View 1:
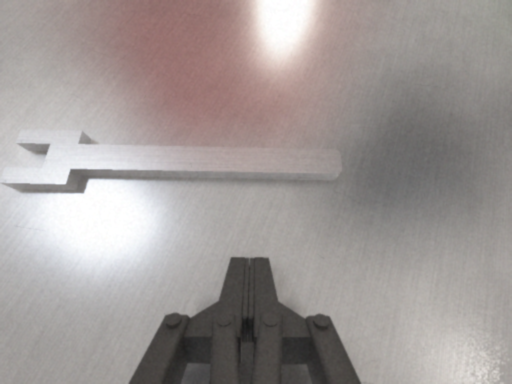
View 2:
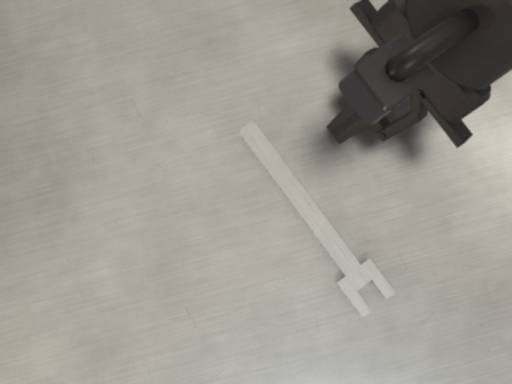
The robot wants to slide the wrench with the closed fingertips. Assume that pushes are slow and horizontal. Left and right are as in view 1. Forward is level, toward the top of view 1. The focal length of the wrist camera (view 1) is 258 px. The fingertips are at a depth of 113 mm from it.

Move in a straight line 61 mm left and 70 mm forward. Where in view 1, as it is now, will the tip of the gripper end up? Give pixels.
[136, 131]

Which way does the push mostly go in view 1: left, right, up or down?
up

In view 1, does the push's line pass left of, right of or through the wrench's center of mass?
Through it

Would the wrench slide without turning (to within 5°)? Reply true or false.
true
